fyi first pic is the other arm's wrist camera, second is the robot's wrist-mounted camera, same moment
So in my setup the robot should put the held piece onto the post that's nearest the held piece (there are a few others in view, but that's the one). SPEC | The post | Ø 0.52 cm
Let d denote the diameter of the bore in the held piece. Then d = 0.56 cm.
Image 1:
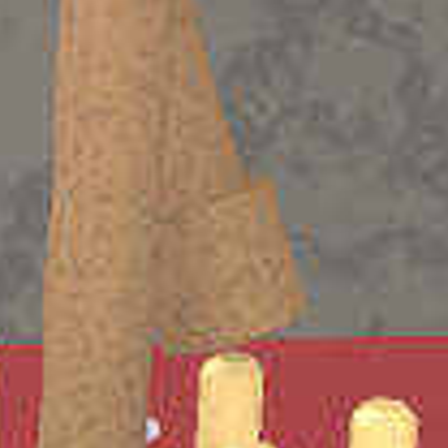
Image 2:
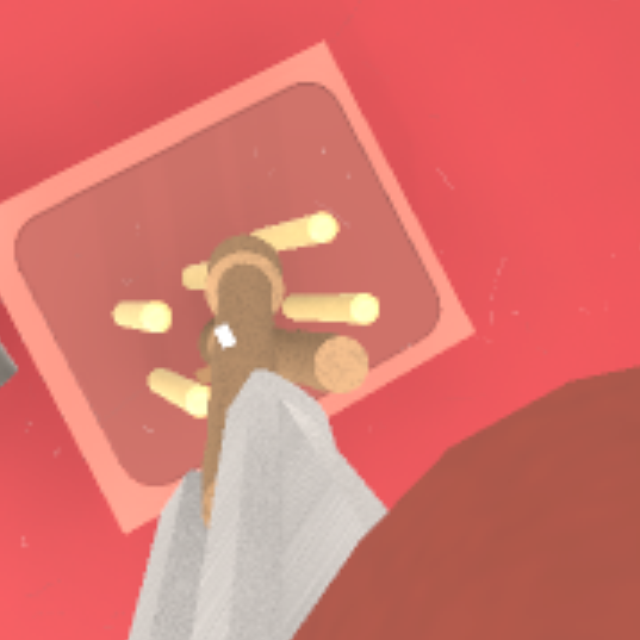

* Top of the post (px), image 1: (233, 356)
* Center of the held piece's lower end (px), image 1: (236, 331)
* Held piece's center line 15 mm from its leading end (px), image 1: (185, 159)
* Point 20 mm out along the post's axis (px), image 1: (249, 122)
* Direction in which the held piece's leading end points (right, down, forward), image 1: [0.25, 0.95, 0.17]
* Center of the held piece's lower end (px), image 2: (244, 270)
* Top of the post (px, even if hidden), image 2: (242, 271)
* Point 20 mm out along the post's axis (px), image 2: (268, 268)
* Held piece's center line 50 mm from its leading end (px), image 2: (244, 375)
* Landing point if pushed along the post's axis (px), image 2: (241, 270)
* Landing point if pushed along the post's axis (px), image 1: (234, 356)

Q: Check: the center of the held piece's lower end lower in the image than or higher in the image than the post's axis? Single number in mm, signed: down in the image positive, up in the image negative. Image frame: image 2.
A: -0.1

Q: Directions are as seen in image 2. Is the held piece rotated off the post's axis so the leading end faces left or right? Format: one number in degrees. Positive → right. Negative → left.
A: 11

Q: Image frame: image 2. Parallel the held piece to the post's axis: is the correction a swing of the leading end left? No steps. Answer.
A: Yes

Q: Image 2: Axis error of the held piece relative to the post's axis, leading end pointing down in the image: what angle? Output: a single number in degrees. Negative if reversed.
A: -17

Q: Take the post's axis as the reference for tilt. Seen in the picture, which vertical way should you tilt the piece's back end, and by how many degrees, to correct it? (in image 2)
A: Up, 17°

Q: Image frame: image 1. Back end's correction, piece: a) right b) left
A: a

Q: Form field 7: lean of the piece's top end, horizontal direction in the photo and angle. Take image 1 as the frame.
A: Left, 20°
